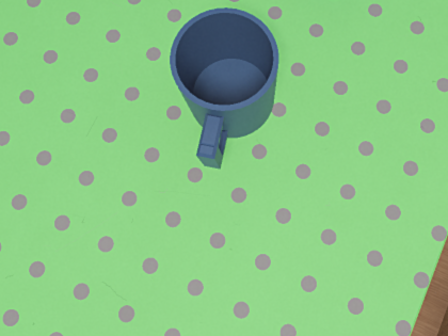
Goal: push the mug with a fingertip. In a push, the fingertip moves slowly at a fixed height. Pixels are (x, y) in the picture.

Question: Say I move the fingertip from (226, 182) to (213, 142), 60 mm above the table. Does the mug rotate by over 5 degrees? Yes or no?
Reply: Yes
